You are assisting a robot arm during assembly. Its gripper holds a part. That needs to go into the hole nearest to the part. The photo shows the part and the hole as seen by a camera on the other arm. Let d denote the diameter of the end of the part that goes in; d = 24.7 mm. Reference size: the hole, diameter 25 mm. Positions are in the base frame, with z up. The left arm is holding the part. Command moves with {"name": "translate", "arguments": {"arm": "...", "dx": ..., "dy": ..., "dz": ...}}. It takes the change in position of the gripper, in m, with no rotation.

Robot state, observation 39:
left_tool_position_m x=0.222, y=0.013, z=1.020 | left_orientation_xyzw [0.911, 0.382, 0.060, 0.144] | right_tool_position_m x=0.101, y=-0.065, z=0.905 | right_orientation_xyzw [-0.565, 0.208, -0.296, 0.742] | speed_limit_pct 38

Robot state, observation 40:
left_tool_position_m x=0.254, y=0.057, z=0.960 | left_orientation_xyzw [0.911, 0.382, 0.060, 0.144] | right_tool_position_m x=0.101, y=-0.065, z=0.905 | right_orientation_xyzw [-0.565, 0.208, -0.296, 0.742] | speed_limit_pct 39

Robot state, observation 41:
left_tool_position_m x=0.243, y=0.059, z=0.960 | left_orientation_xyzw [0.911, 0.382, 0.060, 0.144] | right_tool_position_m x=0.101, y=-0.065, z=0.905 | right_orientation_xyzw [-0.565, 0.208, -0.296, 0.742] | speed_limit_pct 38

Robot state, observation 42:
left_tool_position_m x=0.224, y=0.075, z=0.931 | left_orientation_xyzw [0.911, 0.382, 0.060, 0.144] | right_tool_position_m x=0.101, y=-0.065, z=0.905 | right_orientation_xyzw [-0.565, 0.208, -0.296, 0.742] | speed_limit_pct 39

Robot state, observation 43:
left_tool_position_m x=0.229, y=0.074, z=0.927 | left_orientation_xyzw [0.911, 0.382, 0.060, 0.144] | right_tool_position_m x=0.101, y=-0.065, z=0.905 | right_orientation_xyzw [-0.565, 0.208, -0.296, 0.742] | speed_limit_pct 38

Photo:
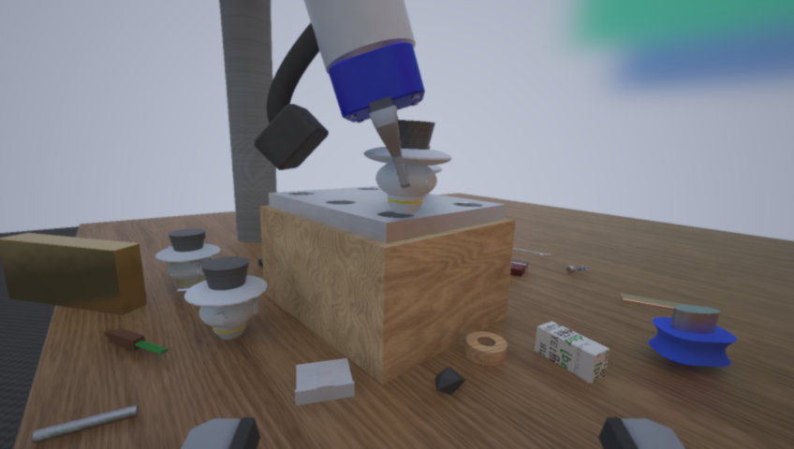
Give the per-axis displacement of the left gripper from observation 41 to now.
x=-0.014, y=0.015, z=-0.033
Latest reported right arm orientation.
[-0.565, 0.208, -0.296, 0.742]
